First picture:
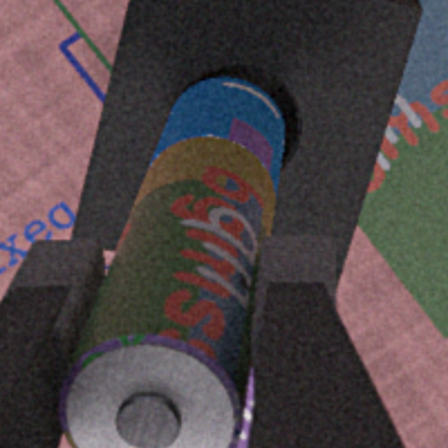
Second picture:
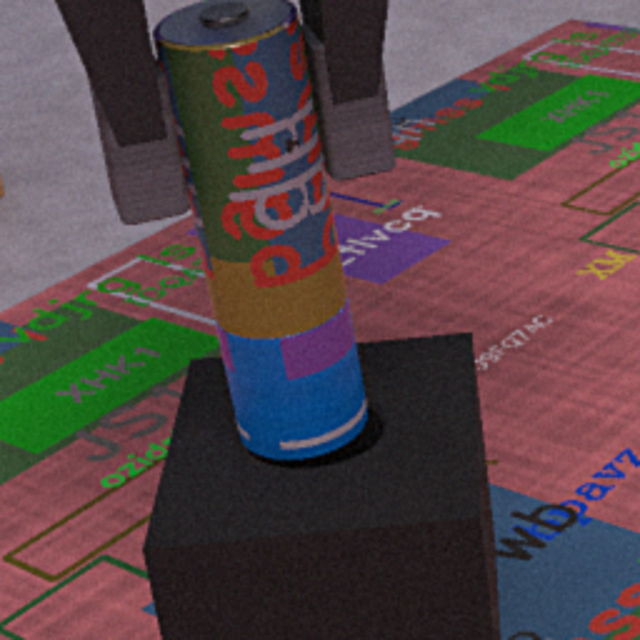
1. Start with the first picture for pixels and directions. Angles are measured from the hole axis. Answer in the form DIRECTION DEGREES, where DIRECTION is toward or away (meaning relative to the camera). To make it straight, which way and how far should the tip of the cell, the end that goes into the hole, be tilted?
away 4

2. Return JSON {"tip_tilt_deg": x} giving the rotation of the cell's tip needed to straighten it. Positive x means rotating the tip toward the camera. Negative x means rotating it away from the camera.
{"tip_tilt_deg": -4}

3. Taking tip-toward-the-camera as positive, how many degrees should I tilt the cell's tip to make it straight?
-4 degrees

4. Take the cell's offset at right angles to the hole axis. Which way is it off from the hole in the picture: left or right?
Left

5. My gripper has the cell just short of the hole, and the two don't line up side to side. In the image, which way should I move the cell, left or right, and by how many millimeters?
Right, 1.7 mm

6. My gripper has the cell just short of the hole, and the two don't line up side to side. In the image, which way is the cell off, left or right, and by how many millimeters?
Left, 1.7 mm
